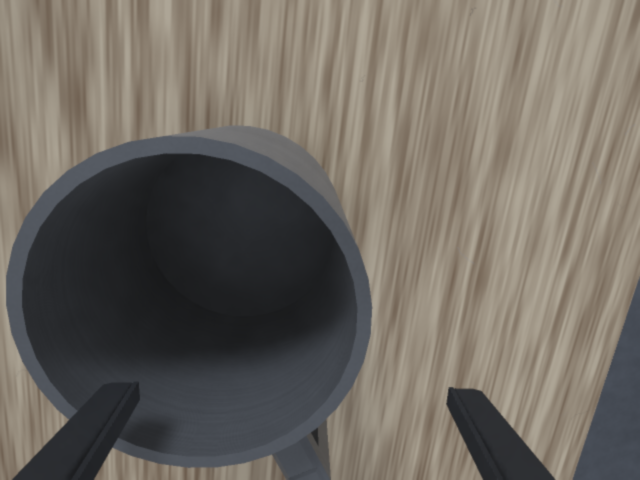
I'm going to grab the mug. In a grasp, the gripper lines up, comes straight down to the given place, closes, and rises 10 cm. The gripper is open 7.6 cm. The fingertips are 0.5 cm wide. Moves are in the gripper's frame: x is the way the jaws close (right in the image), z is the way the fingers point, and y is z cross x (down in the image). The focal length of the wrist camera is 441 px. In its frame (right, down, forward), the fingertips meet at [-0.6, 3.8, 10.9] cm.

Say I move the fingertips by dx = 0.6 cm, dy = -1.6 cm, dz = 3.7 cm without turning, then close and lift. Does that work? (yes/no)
yes
